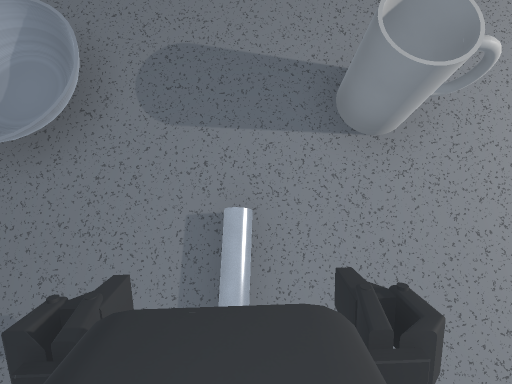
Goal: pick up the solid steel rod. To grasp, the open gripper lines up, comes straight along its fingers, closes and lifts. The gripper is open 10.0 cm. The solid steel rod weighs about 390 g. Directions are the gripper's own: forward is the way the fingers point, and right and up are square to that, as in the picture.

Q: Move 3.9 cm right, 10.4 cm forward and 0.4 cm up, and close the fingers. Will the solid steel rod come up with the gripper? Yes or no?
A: No
